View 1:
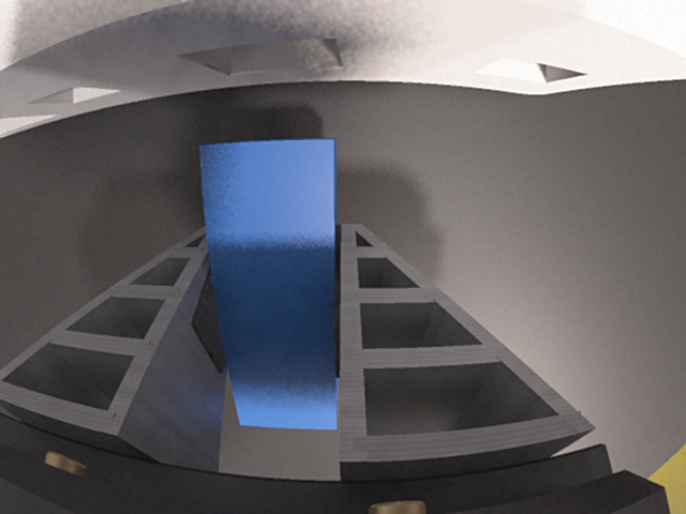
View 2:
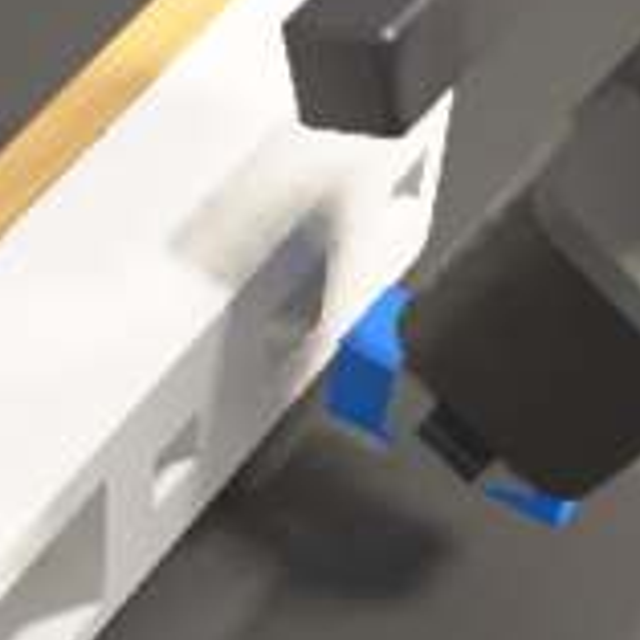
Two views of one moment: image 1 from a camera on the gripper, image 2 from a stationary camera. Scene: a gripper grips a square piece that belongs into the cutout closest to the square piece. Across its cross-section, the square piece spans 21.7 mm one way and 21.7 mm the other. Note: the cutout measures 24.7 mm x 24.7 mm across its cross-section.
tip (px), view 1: (276, 140)
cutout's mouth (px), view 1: (271, 59)
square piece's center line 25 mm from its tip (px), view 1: (281, 266)
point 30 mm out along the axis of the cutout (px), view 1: (274, 216)
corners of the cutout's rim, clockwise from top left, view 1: (179, 55), (333, 39), (342, 68), (230, 75)
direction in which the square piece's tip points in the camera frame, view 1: [0.00, -0.94, -0.33]
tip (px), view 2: (355, 348)
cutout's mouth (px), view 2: (295, 321)
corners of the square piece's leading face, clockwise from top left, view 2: (387, 284), (374, 354), (325, 410), (336, 341)
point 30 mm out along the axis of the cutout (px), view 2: (410, 379)
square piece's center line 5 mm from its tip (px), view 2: (375, 358)
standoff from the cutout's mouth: 15.4 mm
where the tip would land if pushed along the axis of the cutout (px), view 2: (297, 319)
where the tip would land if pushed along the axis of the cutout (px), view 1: (275, 59)

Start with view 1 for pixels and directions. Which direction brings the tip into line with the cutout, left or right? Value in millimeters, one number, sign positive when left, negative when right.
0.9

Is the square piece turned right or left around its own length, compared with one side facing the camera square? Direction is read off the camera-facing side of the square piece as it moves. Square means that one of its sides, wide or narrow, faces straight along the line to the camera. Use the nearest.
left

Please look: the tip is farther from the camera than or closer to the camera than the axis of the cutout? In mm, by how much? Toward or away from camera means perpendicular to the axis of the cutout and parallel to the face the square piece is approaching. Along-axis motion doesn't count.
0.2 mm closer

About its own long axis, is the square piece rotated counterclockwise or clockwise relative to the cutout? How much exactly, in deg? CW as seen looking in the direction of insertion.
2.8 degrees clockwise

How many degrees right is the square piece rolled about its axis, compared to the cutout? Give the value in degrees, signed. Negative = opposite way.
2.8
